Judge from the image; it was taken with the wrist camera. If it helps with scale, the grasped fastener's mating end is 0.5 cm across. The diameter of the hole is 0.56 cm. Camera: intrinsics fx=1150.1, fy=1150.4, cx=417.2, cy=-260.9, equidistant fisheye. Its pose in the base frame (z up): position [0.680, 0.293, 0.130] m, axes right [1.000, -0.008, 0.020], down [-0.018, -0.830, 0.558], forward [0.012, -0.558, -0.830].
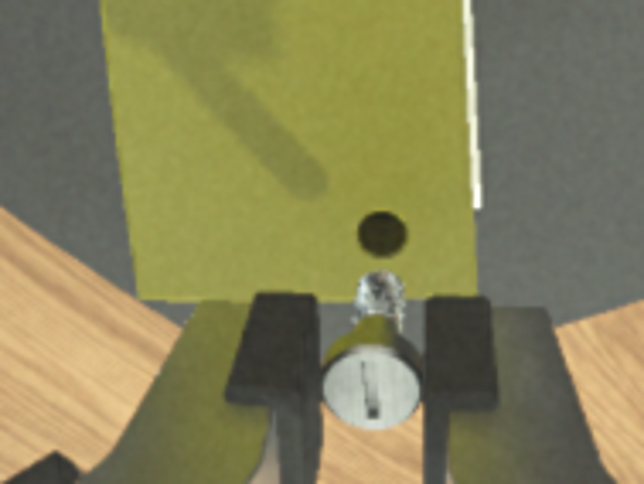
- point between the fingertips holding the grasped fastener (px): (372, 373)
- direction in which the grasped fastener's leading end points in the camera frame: [0.01, -0.02, 1.00]
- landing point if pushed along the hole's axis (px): (384, 256)
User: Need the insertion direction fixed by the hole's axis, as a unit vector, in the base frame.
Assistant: [0.03, -0.54, -0.84]
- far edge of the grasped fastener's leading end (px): (379, 308)
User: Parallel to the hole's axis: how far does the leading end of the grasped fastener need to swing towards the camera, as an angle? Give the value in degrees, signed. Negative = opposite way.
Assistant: 0
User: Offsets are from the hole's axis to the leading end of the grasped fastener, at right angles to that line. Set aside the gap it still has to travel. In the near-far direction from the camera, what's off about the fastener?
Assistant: It's too far from the camera.
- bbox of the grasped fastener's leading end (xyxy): [358, 269, 403, 308]
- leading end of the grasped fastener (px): (381, 289)
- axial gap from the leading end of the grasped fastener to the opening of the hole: 7.8 mm
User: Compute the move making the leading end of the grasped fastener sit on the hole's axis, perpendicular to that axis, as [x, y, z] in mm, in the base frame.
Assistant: [-0.2, 2.4, -1.5]
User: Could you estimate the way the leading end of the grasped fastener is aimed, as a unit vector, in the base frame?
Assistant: [0.03, -0.54, -0.84]
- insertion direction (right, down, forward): [0.01, -0.02, 1.00]
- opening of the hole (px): (381, 234)
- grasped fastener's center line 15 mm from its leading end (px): (374, 361)
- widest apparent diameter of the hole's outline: 51 px
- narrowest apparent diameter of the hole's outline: 44 px
